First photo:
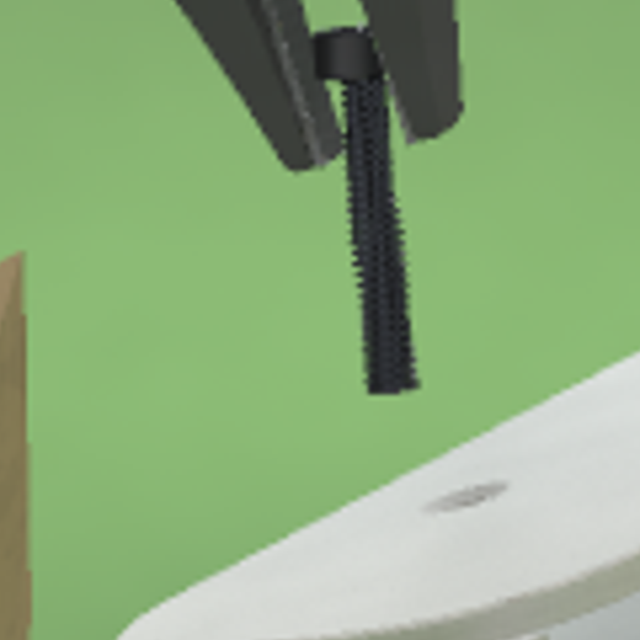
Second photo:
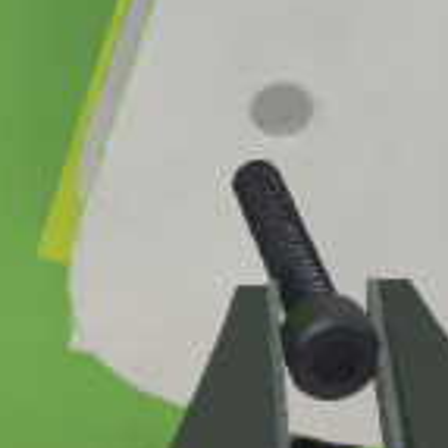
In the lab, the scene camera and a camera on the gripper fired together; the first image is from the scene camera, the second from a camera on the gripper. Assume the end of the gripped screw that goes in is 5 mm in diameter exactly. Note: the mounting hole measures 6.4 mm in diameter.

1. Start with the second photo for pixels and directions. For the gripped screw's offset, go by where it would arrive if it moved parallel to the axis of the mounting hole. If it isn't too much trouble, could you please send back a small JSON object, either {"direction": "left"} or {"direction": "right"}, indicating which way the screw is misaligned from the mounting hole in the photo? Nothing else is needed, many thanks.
{"direction": "left"}
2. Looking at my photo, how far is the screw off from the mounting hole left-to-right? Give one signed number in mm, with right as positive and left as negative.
-3.2 mm
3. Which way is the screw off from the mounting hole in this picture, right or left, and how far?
Left, 3.2 mm
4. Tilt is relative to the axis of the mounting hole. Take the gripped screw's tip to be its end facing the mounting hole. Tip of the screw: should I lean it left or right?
Right.
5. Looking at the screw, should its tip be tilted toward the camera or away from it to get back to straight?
toward
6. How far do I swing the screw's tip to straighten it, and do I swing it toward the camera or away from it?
5°, toward the camera
